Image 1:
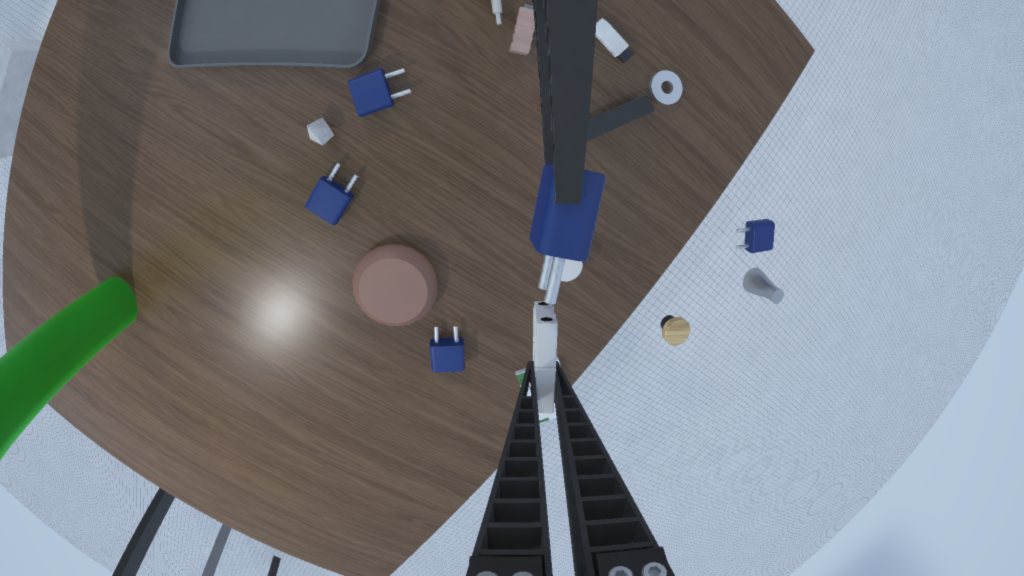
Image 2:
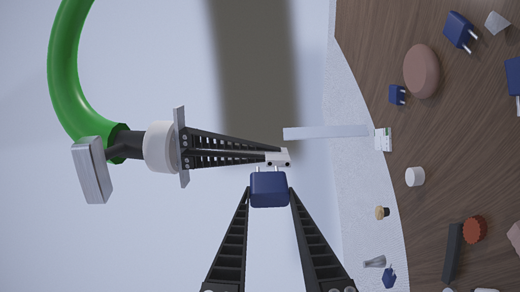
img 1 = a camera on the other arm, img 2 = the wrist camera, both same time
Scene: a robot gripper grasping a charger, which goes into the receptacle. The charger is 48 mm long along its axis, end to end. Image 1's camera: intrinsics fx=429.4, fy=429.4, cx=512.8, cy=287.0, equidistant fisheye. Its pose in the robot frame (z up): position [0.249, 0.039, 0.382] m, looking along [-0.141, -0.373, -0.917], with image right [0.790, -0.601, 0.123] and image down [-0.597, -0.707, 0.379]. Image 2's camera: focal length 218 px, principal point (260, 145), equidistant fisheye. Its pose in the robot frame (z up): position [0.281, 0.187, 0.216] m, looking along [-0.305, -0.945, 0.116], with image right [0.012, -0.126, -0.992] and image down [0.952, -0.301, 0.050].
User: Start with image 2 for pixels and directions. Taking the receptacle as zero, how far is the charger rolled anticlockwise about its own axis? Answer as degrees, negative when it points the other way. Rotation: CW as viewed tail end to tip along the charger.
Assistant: 3
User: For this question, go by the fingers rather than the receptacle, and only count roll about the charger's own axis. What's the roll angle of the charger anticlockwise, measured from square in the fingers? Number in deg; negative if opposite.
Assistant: 3
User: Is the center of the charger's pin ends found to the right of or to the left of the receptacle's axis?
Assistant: Left
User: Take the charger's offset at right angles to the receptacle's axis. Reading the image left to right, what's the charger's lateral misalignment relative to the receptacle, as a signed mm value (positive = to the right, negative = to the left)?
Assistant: -12.8 mm
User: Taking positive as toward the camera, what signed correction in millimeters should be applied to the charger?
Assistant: -3.2 mm
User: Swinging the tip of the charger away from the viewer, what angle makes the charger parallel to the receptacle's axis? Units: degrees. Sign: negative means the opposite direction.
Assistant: 11
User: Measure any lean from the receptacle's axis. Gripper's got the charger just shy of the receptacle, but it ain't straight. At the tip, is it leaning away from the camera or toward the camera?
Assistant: Toward
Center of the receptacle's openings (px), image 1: (545, 311)
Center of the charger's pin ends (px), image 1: (546, 295)
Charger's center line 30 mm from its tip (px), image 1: (562, 217)
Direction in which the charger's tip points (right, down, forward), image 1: [-0.19, 0.95, 0.25]
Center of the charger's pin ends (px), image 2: (266, 167)
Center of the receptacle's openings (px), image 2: (278, 164)
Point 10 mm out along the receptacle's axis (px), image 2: (279, 168)
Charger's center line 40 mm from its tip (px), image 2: (269, 194)
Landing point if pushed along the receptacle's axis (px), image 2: (266, 163)
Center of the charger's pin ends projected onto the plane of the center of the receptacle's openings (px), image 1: (545, 322)
